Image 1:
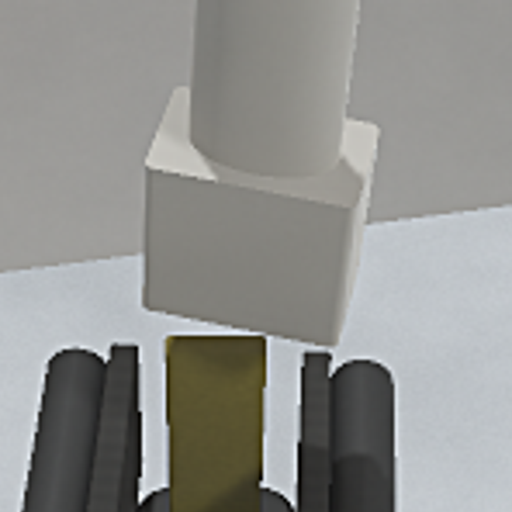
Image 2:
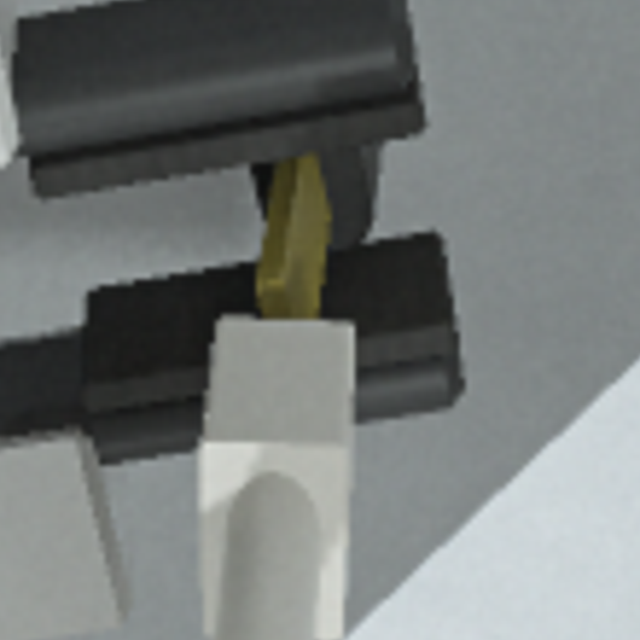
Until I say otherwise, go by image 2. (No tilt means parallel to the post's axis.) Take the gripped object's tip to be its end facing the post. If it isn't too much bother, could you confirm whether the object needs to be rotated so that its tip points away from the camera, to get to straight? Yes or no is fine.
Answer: Yes
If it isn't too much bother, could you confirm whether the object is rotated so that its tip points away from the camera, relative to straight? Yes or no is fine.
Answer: No
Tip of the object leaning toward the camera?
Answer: Yes
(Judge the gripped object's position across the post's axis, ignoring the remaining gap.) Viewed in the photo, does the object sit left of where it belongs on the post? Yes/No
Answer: No
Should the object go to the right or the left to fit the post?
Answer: It should go to the left.
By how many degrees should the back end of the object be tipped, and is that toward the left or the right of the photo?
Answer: 2°, toward the left.
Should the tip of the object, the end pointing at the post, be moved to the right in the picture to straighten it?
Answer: Yes
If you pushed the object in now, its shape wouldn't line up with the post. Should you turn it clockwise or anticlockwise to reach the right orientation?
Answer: Turn it anticlockwise.
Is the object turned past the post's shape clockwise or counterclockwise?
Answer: clockwise
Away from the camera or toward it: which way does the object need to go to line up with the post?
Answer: toward
